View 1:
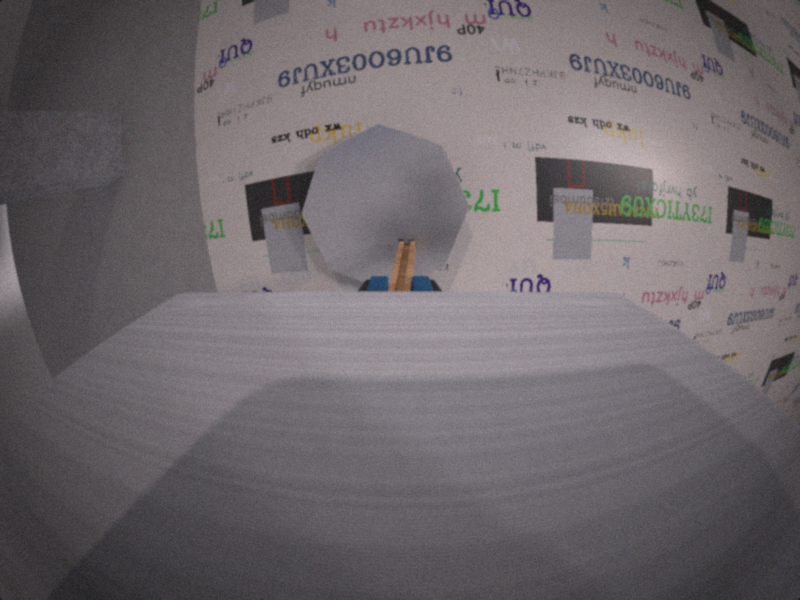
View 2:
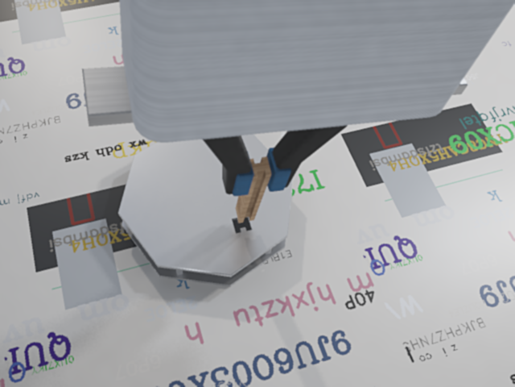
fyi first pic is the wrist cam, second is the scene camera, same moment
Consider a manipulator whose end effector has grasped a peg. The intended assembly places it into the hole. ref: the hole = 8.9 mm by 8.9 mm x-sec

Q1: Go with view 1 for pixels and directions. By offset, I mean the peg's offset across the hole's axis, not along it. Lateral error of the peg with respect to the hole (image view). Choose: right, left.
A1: Right
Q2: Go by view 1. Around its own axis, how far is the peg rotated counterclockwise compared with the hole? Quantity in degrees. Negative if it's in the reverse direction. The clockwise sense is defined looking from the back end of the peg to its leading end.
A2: -2.3
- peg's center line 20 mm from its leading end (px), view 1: (405, 262)
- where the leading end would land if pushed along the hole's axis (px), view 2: (243, 222)
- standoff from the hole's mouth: 9.3 mm
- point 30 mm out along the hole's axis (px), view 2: (244, 195)
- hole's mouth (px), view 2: (241, 224)
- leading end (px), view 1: (407, 248)
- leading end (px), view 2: (244, 214)
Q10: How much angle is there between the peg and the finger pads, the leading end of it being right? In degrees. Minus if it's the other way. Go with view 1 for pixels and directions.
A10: 4.3
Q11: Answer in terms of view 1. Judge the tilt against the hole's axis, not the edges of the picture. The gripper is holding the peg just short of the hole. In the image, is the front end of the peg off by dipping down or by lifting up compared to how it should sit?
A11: up
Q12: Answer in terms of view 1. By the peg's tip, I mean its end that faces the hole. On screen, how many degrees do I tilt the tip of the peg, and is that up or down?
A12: 9.5°, down
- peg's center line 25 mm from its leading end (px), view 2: (250, 196)
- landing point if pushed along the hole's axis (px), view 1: (408, 245)
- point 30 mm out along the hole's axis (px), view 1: (401, 258)
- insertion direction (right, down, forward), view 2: [-0.06, 0.51, 0.86]
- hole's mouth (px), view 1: (406, 246)
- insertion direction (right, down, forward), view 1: [0.10, -0.34, 0.93]
